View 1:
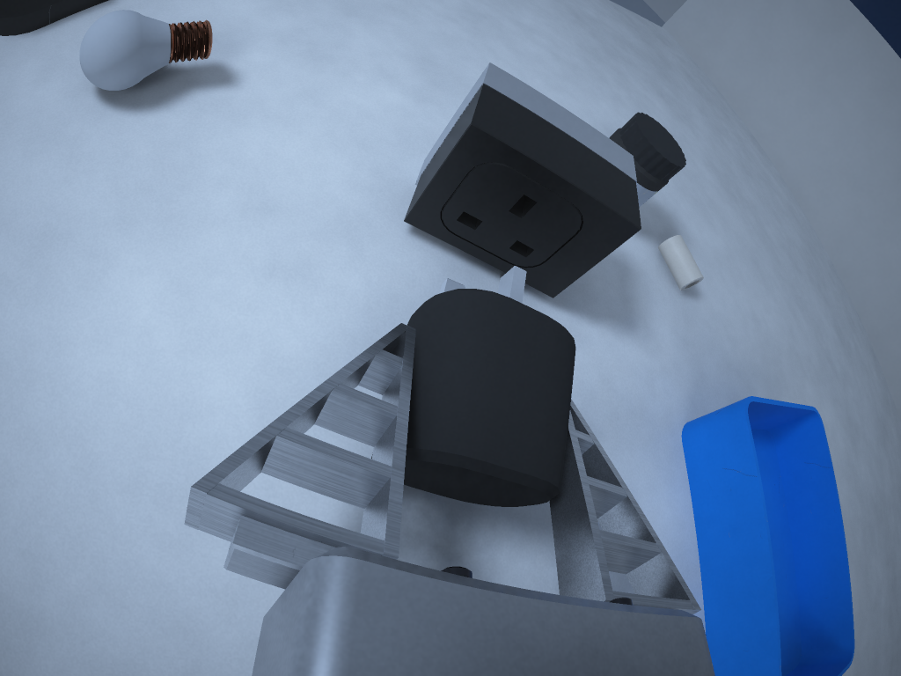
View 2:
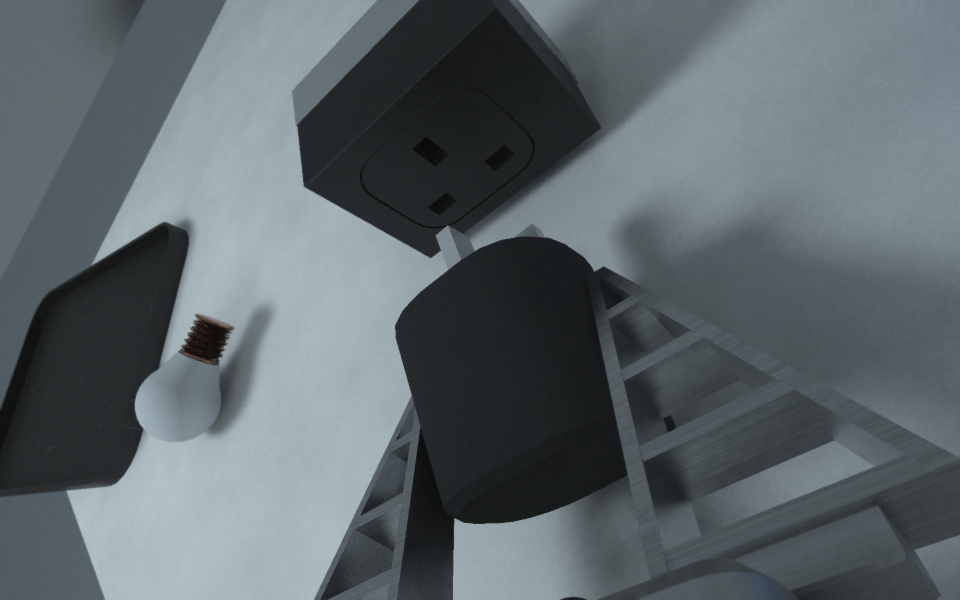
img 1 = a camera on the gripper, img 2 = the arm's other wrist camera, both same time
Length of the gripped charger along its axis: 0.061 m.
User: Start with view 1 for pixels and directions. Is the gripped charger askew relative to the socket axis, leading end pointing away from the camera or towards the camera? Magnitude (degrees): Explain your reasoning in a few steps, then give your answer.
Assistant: Leading end at (500, 284)
50 mm back along its center line: (470, 444)
If it were straight, that would be at (472, 439)
The difference has a component of 5.6 px away from the camera
At about 1.42 px/mm, that's 5.6 / 1.42 = 3.9 mm
Its rear end leans asin(3.9 / 50) = 4° that way, so its leading end points towards the camera
Answer: 4° towards
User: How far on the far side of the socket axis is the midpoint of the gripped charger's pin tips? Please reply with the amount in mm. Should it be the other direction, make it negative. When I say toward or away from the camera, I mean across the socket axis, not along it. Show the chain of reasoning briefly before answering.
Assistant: View 1: leading end at (500, 284), socket at (510, 219)
View 2: leading end at (471, 245), socket at (449, 165)
Let g be the gap along the axis, d the offset away from view 1's camera, and s the offset to the right in view 1
s ≈ 0.1 mm
In view 1 it looks 19.8 mm out along the axis: 0.68 g + 0.73 d = 19.8
In view 2 it looks -0.8 mm across the axis (right is positive): 0.81 d + 0.59 s = -0.8
Solving: g = 30.3 mm, d = -1.1 mm
Answer: -1.1
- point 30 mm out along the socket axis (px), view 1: (499, 286)
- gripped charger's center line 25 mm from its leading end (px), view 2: (504, 328)
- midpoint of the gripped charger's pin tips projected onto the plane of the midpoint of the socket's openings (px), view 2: (445, 164)
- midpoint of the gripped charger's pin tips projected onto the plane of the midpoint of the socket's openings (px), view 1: (511, 217)
